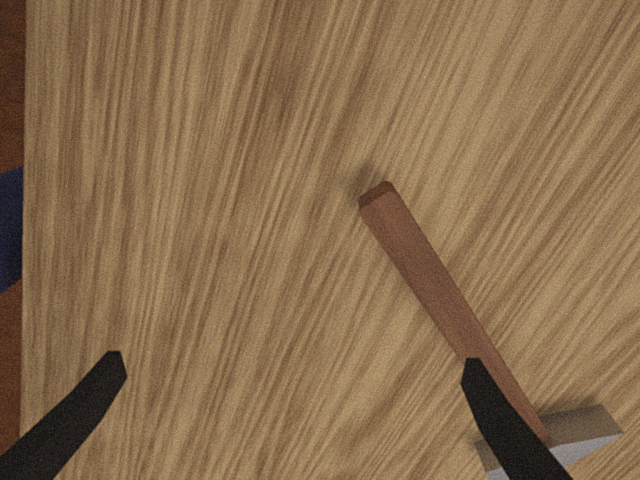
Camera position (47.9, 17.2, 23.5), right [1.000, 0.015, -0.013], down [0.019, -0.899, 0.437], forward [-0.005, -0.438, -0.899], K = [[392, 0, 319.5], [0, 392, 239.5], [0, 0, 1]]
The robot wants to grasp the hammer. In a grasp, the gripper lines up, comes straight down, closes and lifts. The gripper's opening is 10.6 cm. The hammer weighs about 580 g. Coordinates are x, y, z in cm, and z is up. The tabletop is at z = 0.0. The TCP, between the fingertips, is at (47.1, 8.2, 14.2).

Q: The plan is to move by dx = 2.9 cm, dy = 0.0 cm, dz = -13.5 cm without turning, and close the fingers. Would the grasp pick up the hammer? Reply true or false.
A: false

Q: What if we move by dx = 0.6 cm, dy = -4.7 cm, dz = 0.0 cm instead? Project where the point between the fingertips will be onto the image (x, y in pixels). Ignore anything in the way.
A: (310, 465)

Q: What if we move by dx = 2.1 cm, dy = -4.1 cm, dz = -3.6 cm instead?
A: (347, 379)
